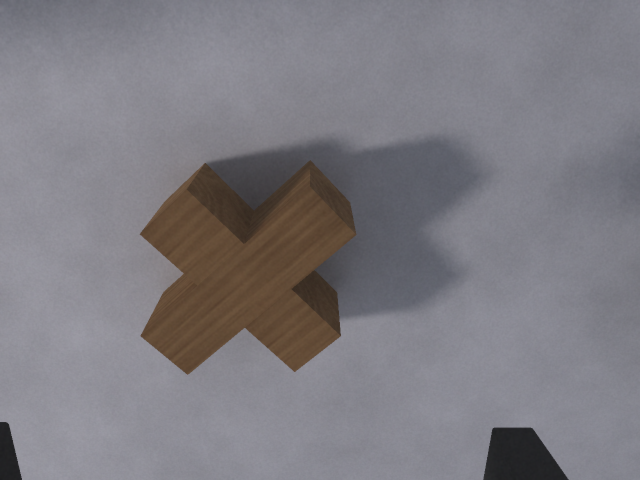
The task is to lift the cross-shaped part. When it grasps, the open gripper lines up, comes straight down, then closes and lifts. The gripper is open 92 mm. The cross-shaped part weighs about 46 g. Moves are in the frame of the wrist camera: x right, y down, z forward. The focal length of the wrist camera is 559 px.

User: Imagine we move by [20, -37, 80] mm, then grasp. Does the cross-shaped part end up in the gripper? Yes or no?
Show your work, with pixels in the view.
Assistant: Open fingertips: [205, 258] and [476, 262]
Their height above the table: 13 mm
Way in: a finger hits the cross-shaped part at [174, 307].
Answer: No
